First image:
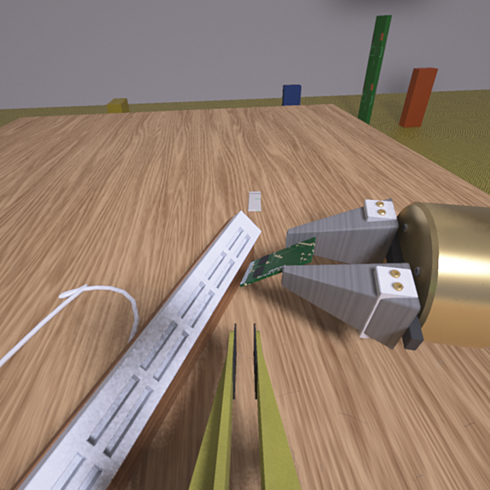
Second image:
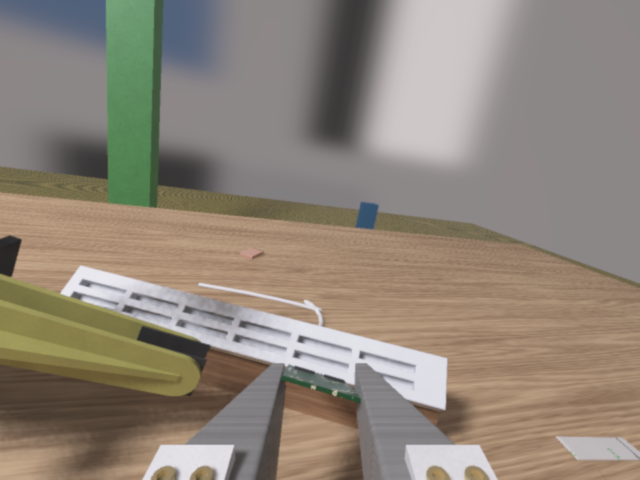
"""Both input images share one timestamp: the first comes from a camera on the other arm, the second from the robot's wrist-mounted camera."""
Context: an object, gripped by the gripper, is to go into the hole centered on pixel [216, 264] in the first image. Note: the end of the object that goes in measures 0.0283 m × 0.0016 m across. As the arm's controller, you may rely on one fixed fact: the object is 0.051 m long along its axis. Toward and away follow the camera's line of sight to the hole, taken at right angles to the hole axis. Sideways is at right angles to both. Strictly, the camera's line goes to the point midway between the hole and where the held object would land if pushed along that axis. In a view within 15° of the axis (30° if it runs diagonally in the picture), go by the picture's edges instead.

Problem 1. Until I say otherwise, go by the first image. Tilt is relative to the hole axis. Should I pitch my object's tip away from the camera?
Yes.

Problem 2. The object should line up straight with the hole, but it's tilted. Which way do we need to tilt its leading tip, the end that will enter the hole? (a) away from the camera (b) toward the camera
a

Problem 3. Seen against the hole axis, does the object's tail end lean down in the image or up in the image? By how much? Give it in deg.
Down, 10°

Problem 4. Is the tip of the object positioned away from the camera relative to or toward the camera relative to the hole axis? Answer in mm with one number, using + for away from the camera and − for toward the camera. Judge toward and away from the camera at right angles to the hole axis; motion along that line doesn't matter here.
4.5

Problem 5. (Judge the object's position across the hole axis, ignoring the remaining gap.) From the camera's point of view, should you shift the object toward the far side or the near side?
The near side

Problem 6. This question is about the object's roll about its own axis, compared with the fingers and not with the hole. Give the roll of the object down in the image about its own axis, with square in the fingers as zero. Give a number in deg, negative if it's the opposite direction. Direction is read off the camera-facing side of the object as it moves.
-15

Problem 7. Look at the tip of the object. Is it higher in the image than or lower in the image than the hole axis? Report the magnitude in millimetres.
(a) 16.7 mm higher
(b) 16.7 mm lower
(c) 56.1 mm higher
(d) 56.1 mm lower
b

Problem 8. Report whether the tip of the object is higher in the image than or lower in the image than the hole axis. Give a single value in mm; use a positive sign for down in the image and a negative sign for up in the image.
16.7
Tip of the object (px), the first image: (245, 273)
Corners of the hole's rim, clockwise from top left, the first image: (223, 250), (227, 253), (209, 280), (205, 276)
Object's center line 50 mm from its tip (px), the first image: (312, 248)
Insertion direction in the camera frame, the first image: [-0.63, 0.46, 0.62]
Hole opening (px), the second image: (324, 345)
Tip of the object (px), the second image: (315, 373)
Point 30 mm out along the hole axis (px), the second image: (325, 330)
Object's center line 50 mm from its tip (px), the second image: (321, 389)
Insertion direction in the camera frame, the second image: [0.00, 0.52, 0.85]
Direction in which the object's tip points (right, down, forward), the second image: [-0.05, 0.30, 0.95]
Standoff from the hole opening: 13.3 mm
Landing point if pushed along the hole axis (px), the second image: (316, 377)
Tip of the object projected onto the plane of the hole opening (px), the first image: (233, 281)
